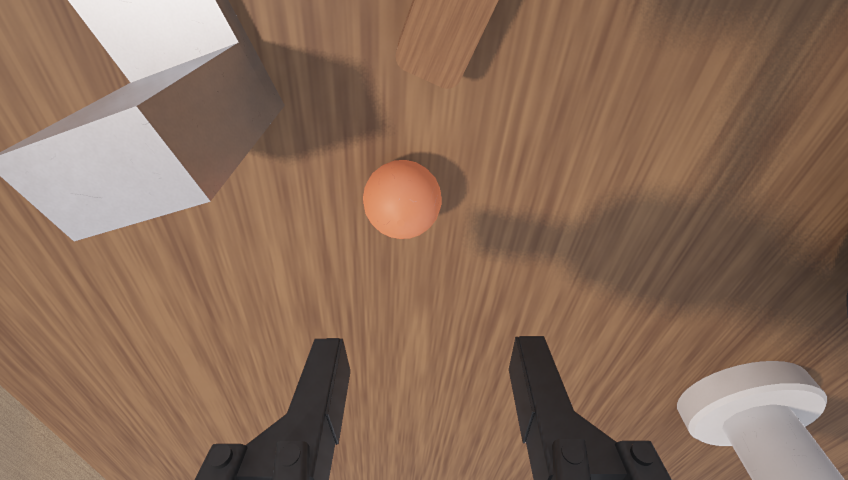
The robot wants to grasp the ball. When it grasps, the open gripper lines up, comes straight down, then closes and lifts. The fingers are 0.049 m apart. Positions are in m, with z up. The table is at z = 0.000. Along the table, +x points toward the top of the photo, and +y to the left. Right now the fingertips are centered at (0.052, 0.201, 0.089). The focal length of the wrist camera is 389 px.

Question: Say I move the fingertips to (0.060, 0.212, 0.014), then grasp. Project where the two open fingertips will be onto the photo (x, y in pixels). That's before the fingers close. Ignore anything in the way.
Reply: (344, 195) and (457, 193)

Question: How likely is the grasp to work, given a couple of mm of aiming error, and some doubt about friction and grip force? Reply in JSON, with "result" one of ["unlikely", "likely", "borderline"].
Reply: {"result": "likely"}
